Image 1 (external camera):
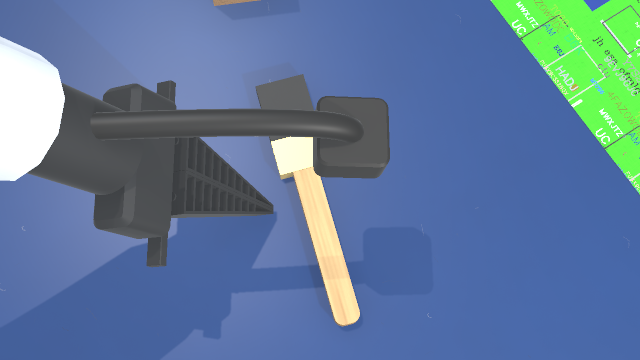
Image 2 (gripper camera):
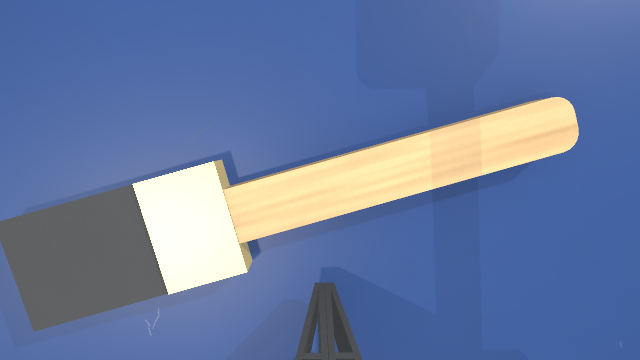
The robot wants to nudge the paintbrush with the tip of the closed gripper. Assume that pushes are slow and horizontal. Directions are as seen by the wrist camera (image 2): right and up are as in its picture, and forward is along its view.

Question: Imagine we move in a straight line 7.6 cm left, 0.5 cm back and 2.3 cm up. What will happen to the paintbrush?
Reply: It slides, and turns clockwise by about 25° (seen from above).

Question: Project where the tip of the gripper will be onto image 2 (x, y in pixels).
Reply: (92, 230)

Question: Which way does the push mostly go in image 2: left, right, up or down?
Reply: left

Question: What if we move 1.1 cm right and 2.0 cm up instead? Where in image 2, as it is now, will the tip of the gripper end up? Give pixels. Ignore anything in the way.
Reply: (356, 236)
